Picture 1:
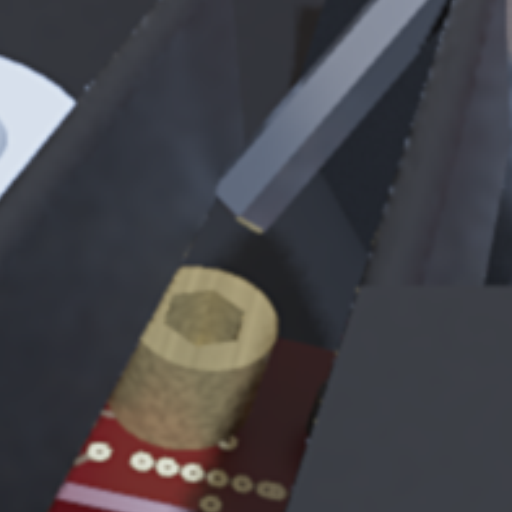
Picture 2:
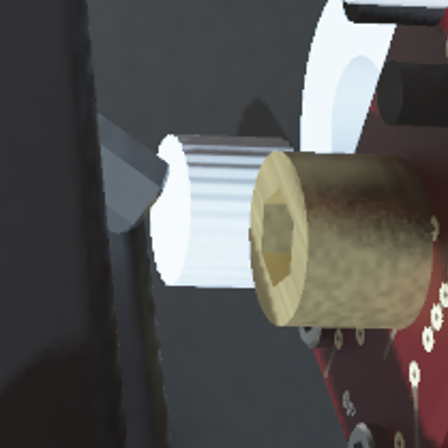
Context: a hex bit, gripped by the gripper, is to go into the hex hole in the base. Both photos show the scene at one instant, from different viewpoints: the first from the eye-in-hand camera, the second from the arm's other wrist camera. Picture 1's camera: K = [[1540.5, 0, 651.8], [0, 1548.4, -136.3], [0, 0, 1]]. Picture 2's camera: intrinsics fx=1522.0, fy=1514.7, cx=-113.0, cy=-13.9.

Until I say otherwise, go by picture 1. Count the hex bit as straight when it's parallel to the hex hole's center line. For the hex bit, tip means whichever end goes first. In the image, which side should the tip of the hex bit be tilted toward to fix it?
Right

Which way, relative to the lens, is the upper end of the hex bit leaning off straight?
Away from the lens

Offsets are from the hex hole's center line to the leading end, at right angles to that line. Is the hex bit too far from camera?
Yes
